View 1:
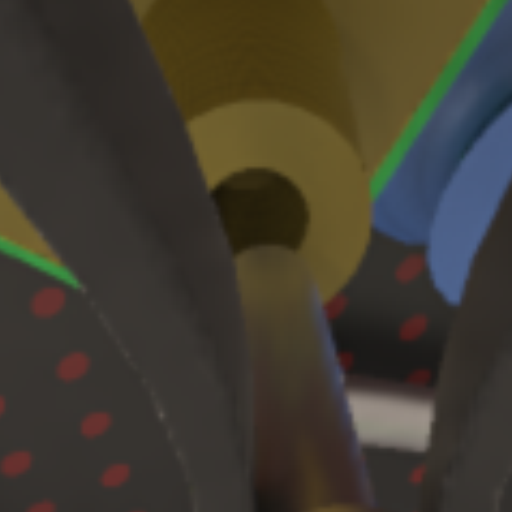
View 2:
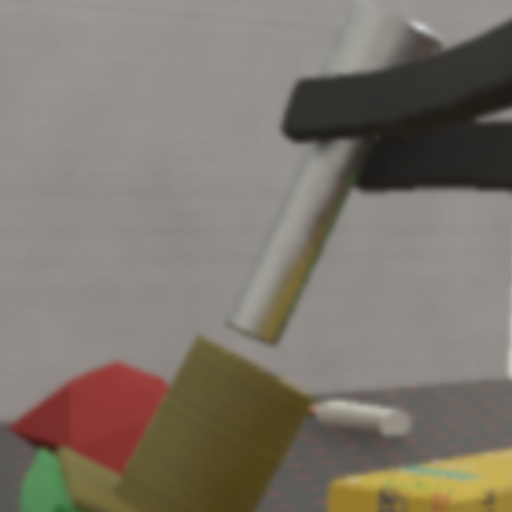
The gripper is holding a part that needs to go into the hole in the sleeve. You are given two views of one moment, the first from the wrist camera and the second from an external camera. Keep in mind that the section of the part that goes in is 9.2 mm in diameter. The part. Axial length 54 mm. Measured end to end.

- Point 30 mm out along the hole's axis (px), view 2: (349, 195)
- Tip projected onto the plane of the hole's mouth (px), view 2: (238, 356)
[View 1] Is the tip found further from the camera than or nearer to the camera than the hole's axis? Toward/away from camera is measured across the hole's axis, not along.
Further
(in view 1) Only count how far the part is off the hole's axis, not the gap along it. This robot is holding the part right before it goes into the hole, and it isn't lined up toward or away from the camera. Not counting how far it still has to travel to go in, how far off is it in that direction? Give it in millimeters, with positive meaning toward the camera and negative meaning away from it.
-4.4 mm
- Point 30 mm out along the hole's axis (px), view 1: (280, 431)
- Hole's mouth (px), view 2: (256, 366)
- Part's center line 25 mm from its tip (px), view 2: (318, 189)
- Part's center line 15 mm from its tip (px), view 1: (288, 391)
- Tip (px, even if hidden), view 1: (264, 289)
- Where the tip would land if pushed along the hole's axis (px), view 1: (262, 266)
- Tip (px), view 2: (250, 335)
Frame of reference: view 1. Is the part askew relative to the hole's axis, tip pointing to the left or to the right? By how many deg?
4° left
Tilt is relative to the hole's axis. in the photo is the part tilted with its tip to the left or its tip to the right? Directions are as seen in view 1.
left
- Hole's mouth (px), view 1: (255, 221)
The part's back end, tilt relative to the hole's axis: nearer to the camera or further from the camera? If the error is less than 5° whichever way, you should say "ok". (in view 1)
ok
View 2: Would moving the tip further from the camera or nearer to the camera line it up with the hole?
Nearer
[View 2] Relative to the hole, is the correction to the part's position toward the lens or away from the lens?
Toward the lens
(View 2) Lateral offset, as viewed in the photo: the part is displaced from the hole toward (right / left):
Left
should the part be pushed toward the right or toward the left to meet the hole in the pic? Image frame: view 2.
toward the right
